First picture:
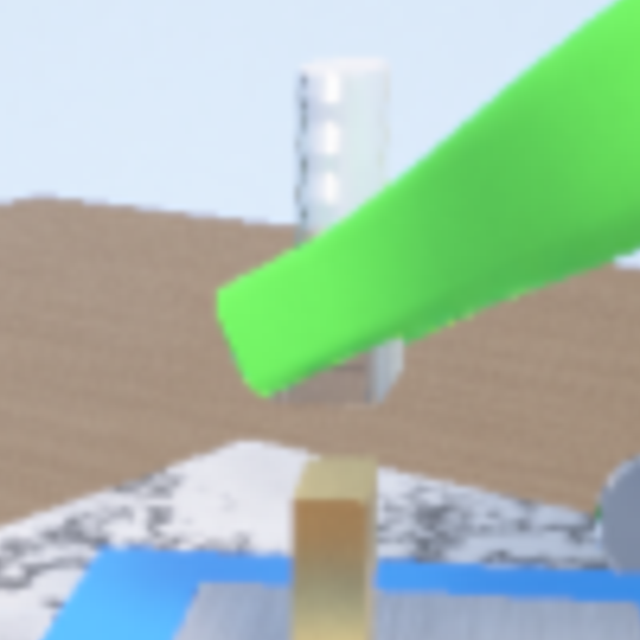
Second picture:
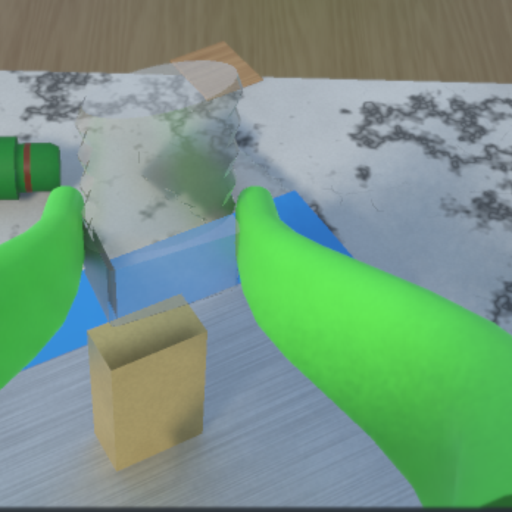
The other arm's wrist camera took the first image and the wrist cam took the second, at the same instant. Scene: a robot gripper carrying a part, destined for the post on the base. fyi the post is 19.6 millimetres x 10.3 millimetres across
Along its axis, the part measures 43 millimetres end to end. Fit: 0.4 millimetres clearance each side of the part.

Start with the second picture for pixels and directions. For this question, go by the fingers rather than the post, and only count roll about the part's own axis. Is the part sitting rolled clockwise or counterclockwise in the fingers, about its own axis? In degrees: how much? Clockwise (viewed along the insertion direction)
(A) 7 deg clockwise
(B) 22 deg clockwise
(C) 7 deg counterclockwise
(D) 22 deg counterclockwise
D

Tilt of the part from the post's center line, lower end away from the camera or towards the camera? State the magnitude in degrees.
0 deg

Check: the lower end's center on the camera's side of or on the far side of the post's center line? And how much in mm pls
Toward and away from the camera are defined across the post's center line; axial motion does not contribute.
1.4 mm to the far side

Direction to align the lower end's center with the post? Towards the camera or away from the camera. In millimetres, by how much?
1.4 mm towards

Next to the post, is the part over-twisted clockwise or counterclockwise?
clockwise

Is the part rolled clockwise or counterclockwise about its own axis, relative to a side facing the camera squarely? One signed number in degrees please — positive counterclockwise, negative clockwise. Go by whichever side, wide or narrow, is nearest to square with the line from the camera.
22

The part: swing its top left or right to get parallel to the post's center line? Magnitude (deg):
0 deg

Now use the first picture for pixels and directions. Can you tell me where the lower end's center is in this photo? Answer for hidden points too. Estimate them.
[339, 384]

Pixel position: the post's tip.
[336, 477]

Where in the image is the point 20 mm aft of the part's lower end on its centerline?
[341, 240]

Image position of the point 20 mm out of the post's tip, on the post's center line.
[339, 336]

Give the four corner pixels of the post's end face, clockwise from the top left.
[307, 456], [378, 459], [367, 501], [291, 497]

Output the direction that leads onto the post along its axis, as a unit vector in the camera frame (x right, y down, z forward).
[0.02, 0.94, 0.35]

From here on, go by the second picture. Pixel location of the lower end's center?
[160, 279]

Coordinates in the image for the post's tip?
[147, 330]

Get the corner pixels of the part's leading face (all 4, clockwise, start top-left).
[82, 270], [205, 233], [239, 289], [111, 329]

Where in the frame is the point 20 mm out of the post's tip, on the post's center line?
[146, 257]

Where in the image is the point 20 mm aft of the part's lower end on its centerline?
[160, 198]

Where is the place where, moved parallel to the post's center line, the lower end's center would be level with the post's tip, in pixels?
[160, 324]

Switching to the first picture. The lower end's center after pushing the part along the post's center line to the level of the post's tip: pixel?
[337, 471]

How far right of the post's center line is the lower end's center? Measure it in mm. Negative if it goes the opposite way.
0.1

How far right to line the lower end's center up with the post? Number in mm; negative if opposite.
-0.1

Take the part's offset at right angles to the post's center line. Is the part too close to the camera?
No.

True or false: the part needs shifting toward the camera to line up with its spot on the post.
True
